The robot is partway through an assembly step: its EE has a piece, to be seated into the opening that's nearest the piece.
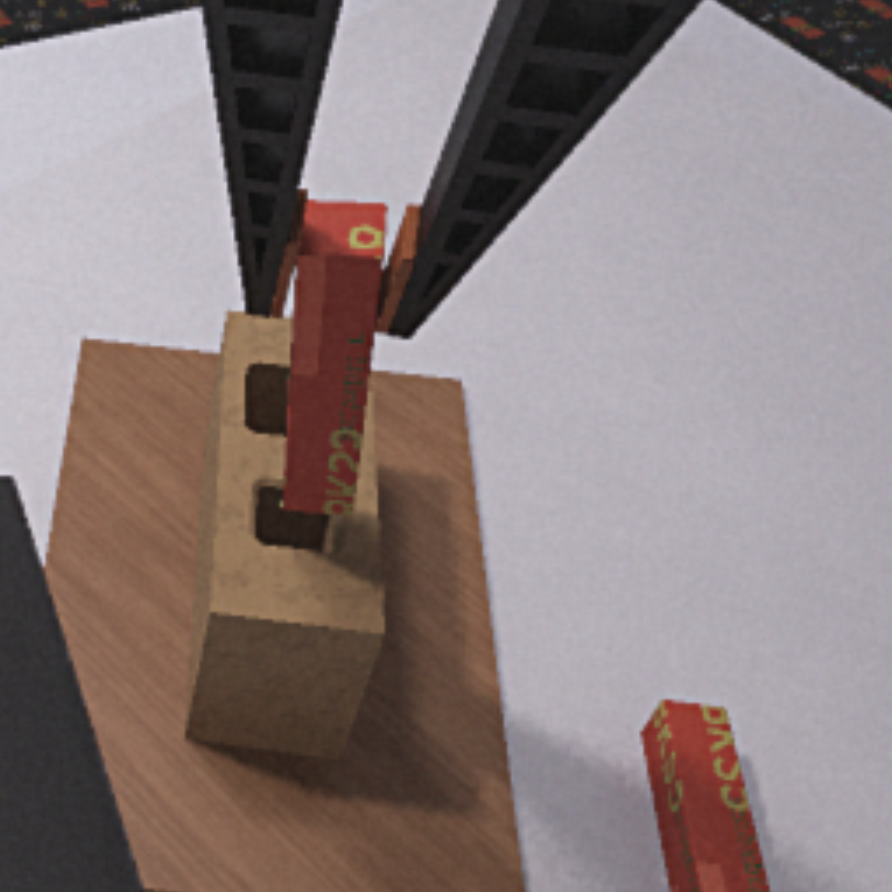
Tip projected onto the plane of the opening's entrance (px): (310, 522)
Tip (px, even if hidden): (319, 487)
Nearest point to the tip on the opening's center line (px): (306, 478)
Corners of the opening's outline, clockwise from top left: (257, 480), (338, 490), (339, 549), (256, 539)
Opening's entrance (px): (297, 514)
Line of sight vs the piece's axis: 39°

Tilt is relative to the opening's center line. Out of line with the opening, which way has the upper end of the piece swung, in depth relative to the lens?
Toward the lens

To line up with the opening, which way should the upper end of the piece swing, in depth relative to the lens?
Away from the lens

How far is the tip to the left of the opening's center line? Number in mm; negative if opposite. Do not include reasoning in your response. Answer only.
-3

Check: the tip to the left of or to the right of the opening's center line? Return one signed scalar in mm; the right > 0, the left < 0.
3
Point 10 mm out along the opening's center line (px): (305, 484)

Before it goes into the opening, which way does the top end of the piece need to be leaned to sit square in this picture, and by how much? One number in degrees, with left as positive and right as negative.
-6°

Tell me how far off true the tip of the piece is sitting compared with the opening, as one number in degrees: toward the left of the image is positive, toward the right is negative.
-6°
